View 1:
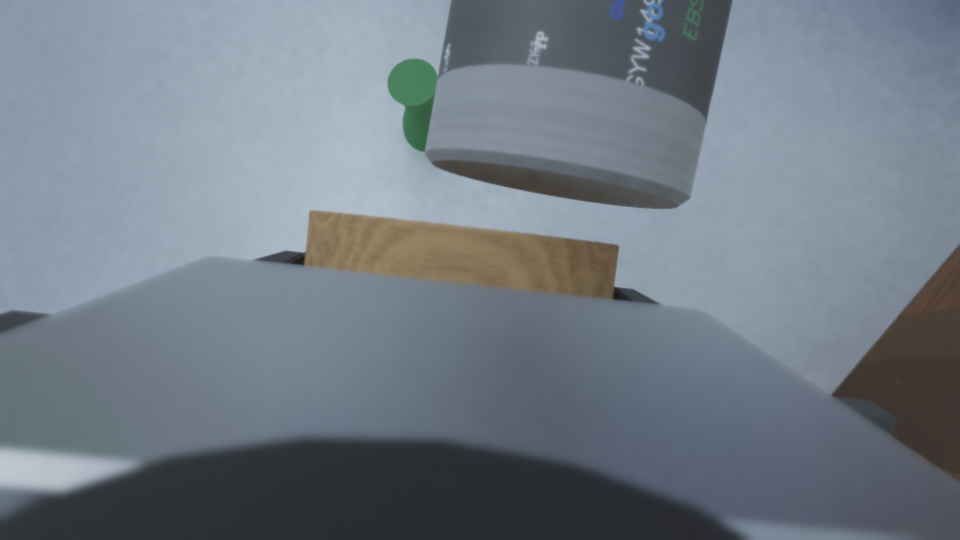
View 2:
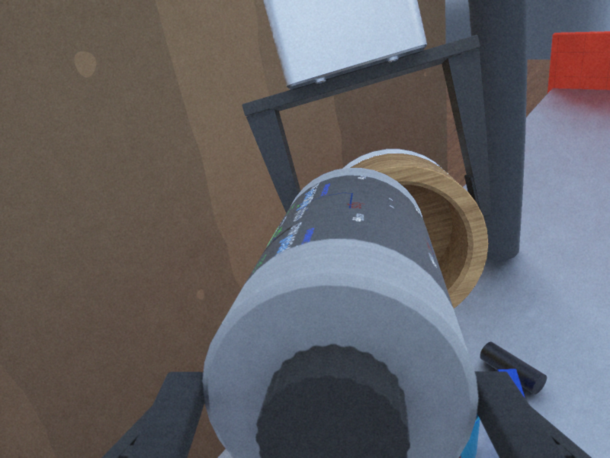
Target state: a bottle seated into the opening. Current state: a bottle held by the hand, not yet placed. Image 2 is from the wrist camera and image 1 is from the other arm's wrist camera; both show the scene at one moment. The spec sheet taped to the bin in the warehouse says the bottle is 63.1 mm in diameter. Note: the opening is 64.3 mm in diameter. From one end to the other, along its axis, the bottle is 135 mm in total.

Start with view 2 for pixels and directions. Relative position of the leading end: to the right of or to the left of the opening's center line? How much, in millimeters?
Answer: 19.5 mm left
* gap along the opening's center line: 12.1 mm
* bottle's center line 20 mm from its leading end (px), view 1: (567, 103)
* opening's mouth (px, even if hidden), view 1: (465, 228)
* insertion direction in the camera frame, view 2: [0.05, -0.32, 0.95]
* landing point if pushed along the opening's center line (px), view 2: (352, 228)
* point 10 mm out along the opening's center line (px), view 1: (469, 191)
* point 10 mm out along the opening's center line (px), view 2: (403, 258)
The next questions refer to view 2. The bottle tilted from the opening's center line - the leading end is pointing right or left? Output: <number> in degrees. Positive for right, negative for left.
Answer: 4
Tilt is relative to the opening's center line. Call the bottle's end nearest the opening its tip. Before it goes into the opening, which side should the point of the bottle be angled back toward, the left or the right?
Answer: It should be angled back toward the left.
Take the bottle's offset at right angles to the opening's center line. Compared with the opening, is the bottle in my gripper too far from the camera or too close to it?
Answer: It's too close to the camera.
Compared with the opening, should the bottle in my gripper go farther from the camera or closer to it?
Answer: It should go farther from the camera.
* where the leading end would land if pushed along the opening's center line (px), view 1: (545, 236)
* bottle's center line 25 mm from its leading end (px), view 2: (351, 255)
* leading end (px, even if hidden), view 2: (353, 235)
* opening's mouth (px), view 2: (401, 251)
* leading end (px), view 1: (551, 186)
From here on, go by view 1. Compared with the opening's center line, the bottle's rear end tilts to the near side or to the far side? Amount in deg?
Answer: 1° to the near side
